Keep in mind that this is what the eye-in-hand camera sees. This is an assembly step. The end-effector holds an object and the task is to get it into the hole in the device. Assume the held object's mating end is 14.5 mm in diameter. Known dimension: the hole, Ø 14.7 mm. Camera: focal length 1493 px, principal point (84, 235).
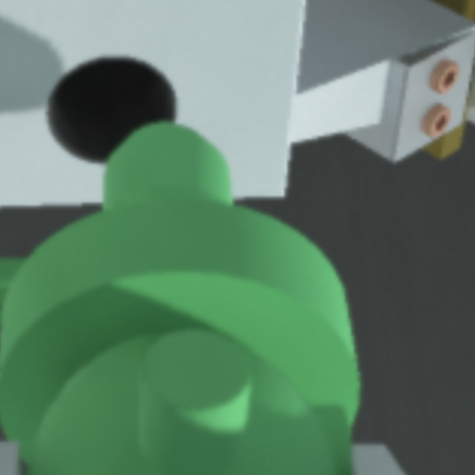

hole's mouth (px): (112, 111)
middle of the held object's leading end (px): (165, 159)
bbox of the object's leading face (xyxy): [119, 123, 211, 193]
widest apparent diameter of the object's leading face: 92 px
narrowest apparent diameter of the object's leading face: 71 px
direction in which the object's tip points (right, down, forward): [0.01, -0.67, 0.74]
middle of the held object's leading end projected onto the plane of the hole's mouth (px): (156, 106)
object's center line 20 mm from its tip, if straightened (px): (185, 271)

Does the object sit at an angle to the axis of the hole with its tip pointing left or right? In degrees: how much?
right, 5 degrees

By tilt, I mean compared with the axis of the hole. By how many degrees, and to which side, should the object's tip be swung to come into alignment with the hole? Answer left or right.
5 degrees, left

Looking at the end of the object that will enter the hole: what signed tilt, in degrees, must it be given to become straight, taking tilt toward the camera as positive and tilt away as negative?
-3°

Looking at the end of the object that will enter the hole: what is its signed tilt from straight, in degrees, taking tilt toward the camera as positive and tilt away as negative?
3°
